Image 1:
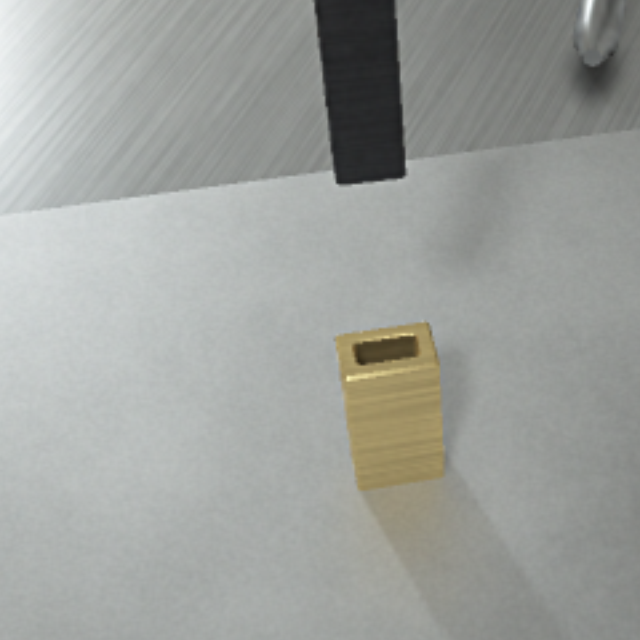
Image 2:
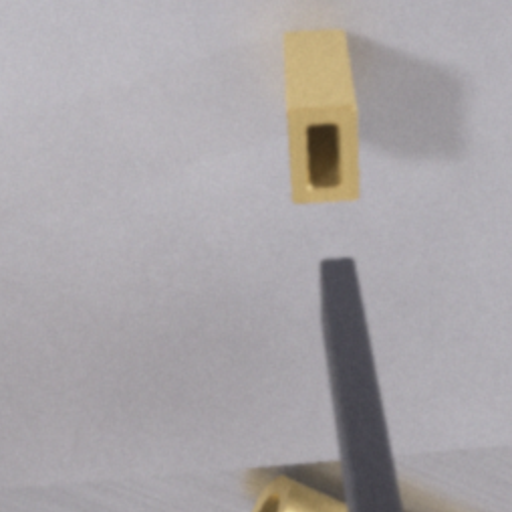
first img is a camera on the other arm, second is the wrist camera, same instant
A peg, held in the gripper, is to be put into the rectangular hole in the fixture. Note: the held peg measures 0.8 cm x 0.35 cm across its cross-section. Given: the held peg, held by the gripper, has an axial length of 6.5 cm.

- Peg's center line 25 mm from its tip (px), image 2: (365, 460)
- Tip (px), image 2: (337, 290)
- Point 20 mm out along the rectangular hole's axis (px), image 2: (332, 246)
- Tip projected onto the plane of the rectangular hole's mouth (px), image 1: (385, 348)
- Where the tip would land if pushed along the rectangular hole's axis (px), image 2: (324, 156)
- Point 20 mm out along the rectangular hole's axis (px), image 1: (376, 232)
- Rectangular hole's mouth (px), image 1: (386, 348)
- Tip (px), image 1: (370, 174)

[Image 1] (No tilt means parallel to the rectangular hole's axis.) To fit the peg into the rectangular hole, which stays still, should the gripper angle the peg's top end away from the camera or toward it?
Angle the top end 2 degrees toward the camera.

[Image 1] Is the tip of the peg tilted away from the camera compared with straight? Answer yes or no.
no
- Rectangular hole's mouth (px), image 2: (324, 157)
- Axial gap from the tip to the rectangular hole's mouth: 28.6 mm
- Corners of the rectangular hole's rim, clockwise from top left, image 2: (305, 125), (339, 123), (342, 187), (308, 189)
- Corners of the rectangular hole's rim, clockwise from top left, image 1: (352, 342), (416, 332), (421, 355), (357, 365)
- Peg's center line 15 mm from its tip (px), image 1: (359, 56)

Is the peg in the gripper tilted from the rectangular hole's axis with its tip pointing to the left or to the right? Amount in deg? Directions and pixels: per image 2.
Left, 2 degrees

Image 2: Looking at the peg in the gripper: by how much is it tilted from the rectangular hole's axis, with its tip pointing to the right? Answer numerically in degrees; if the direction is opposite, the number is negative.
-2
